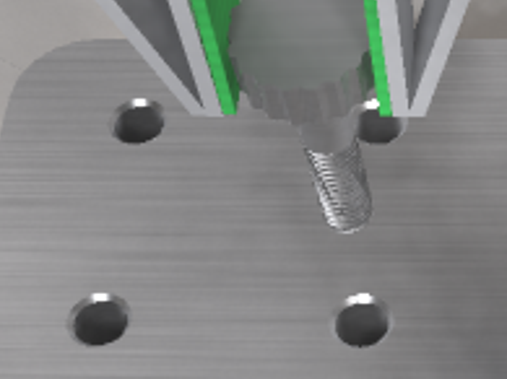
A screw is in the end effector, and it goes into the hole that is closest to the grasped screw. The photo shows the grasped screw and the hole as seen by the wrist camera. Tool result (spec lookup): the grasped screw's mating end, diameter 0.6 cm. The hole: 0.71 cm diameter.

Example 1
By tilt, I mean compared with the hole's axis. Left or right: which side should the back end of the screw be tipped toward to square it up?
Right
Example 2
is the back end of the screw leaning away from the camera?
no
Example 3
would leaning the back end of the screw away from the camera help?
yes
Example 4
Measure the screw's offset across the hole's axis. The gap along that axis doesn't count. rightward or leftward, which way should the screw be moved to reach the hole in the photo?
leftward
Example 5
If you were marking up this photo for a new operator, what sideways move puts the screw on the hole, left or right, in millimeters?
Left, 0.9 mm
